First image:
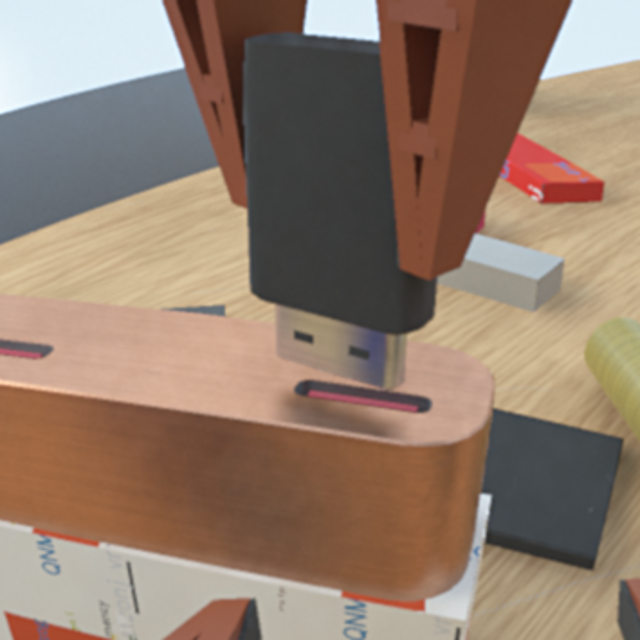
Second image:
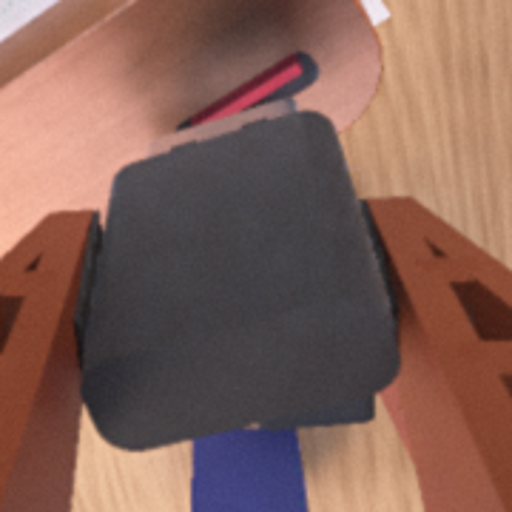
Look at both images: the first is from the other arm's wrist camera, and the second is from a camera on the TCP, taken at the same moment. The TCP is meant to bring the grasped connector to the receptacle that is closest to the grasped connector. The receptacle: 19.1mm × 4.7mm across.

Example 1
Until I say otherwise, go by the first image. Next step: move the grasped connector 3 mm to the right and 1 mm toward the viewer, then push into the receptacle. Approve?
Not yet. Roll the grasped connector 15.3° anticlockwise, as seen from its tail end. Then make that move, and guide it straight in.
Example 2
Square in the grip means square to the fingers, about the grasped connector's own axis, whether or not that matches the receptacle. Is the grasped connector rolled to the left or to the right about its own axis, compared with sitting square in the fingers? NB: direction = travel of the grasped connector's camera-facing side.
right
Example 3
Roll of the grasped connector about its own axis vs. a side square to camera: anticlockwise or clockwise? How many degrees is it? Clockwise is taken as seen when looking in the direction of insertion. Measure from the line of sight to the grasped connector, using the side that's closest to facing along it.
clockwise, 29.4°
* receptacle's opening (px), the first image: (362, 395)
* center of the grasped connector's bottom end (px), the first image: (338, 367)
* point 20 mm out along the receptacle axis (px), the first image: (367, 259)
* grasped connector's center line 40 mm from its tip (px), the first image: (344, 68)
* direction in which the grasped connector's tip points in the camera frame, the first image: [-0.02, 0.80, 0.60]
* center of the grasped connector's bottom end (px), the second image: (224, 135)
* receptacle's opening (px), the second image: (245, 104)
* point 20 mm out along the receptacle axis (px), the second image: (254, 184)
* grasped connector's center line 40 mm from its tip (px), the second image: (235, 353)
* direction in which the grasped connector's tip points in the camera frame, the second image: [0.08, -0.38, 0.92]
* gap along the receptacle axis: 4 mm
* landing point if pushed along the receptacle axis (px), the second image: (223, 120)
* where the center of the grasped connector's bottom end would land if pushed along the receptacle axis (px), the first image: (338, 393)
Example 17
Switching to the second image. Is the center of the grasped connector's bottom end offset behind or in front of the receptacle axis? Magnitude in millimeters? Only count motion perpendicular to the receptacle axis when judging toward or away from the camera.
behind, 2 mm
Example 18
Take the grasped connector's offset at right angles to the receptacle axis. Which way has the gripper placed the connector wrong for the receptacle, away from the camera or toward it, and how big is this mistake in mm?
Away from the camera, 2 mm.
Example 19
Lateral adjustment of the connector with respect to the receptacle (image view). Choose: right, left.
Right
